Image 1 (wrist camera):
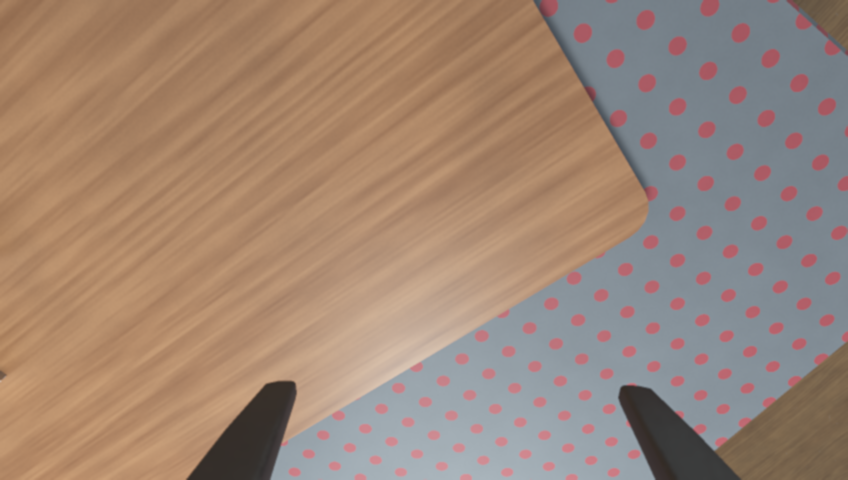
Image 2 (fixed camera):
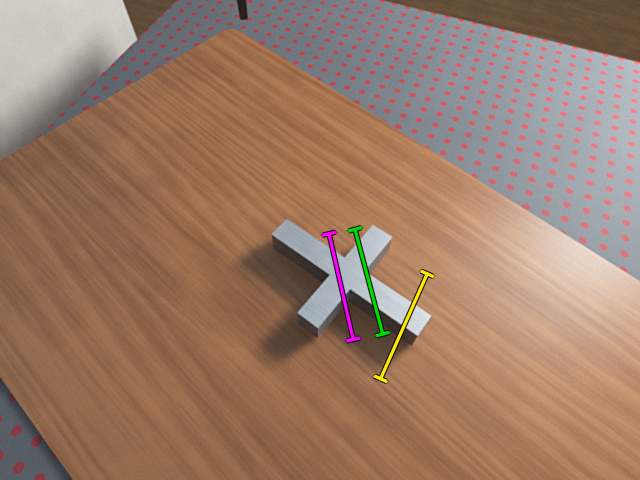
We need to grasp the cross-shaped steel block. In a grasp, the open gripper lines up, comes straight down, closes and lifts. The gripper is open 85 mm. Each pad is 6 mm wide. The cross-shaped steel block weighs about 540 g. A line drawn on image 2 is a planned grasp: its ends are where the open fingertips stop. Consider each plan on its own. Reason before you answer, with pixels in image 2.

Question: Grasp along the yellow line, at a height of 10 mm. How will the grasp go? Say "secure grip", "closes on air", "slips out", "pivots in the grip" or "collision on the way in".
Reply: Open fingertips: (380, 378) and (427, 273)
Way in: clear.
The fingers overlap it by 10 mm from their tips.
Width at the pads: 18 mm
Once gripped, the pads press on it about 10° from head-on.
Weight: about 540 g
Center of mass: (346, 279), 51 mm horizontally from the middle of where it's gripped
That's more twist than the pads can resist.
Answer: pivots in the grip

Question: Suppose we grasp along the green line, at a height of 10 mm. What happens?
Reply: Open fingertips: (354, 229) and (382, 334)
Way in: clear.
The fingers overlap it by 10 mm from their tips.
They meet a corner or a slope.
That's too steep for friction to hold.
Answer: It slips out of the fingers as they lift.
